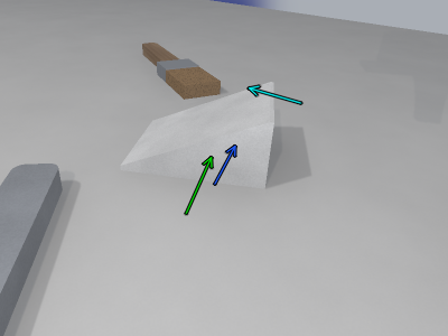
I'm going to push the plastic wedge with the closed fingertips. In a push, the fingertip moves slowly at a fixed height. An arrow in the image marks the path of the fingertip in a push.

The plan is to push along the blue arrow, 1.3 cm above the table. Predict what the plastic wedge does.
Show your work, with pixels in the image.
The push goes from [214, 184] to [235, 146].
In the image, it goes mostly up.
The center of mass is at [219, 134].
The push's line passes right of the center of mass.
Pushing up, right of the center of mass, turns it counterclockwise.
Answer: It slides, and turns counterclockwise by about 10° (seen from above).
